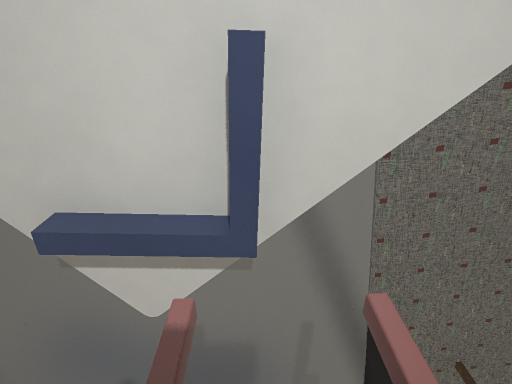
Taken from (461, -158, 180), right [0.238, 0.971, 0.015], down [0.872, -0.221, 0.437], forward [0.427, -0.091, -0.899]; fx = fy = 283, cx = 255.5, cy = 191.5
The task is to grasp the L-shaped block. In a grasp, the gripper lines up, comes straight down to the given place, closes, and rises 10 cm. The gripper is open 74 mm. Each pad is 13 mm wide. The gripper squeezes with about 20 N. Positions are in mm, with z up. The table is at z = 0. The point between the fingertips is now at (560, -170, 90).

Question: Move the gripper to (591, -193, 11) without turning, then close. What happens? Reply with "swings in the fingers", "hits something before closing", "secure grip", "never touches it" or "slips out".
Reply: never touches it

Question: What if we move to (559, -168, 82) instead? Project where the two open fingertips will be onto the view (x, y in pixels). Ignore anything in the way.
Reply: (201, 292) and (360, 287)

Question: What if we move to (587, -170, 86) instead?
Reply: (215, 340) and (365, 336)

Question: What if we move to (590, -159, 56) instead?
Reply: (239, 294) and (365, 291)

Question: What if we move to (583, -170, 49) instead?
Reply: (219, 280) and (341, 277)

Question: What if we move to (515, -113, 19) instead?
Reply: (285, 136) and (413, 133)

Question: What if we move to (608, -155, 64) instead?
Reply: (253, 324) and (379, 321)

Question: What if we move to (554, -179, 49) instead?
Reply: (190, 245) and (321, 241)

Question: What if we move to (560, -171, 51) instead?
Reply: (205, 252) and (336, 249)
